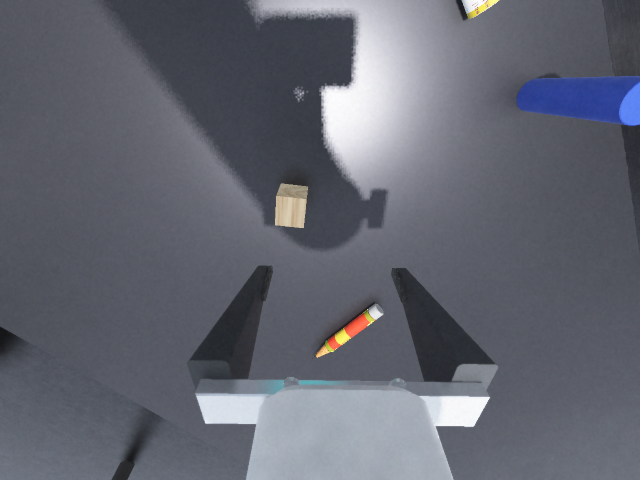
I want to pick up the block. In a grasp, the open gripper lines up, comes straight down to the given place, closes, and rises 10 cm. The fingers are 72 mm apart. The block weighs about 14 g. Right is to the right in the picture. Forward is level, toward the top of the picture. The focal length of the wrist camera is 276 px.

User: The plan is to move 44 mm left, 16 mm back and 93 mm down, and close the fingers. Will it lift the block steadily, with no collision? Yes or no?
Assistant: No

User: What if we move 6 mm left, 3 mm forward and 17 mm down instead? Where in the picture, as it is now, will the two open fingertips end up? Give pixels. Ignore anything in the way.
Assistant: [267, 249] and [377, 251]

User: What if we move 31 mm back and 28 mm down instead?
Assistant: [281, 281] and [377, 283]

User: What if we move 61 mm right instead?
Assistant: [372, 268] and [490, 270]

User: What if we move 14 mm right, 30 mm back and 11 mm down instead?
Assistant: [298, 295] and [402, 297]

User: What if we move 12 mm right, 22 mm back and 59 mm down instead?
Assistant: [299, 248] and [386, 250]

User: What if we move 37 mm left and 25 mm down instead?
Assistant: [223, 247] and [328, 249]

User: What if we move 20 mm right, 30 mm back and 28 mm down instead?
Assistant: [308, 280] and [404, 282]

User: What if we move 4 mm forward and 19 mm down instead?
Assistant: [276, 247] and [385, 249]
